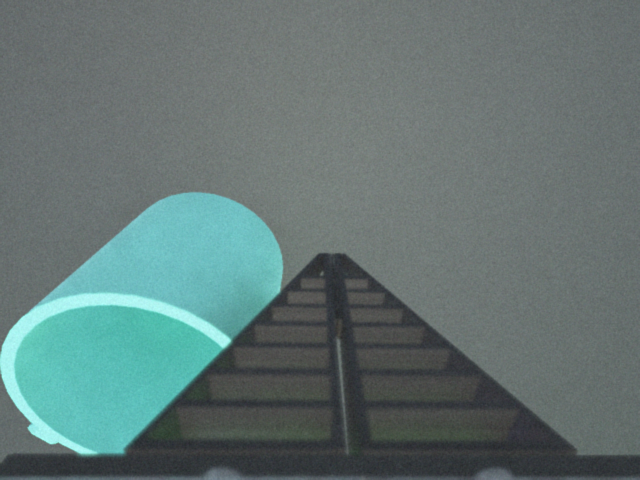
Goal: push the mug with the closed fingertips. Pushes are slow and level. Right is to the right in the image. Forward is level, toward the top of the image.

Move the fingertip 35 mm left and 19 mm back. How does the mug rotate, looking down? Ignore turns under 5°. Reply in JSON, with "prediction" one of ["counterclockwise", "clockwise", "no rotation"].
{"prediction": "no rotation"}
